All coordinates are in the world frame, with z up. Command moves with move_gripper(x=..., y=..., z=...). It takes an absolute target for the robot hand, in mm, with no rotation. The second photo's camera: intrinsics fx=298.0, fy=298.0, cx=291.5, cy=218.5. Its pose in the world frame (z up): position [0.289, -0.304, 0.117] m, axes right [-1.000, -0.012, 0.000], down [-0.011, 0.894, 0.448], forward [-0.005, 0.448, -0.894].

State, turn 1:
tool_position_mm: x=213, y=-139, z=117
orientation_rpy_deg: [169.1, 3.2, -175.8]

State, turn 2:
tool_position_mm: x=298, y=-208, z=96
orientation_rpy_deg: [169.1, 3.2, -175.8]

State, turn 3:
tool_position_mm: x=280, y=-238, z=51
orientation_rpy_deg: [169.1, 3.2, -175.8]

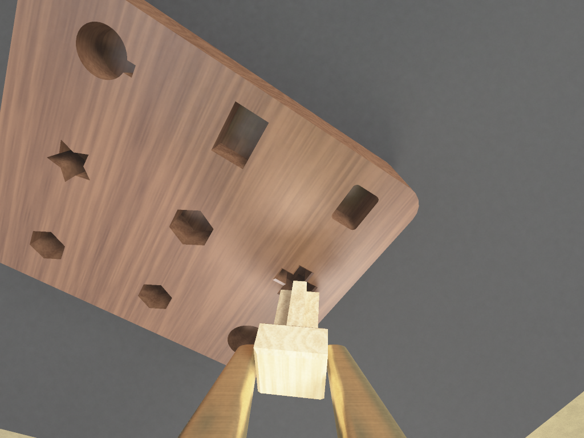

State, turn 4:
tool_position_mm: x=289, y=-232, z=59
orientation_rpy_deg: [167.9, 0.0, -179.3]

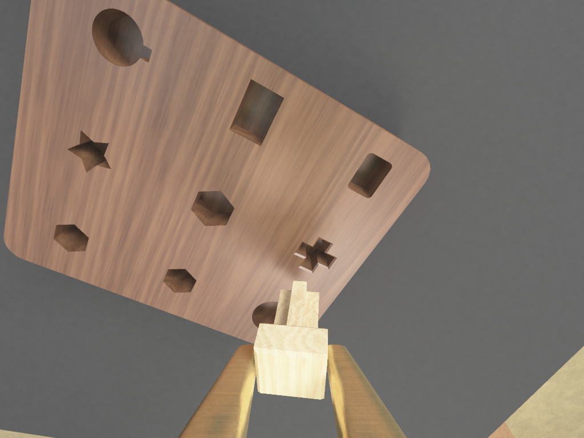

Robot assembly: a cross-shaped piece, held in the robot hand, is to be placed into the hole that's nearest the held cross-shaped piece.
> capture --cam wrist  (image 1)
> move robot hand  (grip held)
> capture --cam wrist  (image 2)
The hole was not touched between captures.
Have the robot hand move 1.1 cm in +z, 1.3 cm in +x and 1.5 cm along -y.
move_gripper(x=302, y=-247, z=70)
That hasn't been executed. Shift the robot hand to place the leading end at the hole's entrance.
move_gripper(x=283, y=-241, z=49)
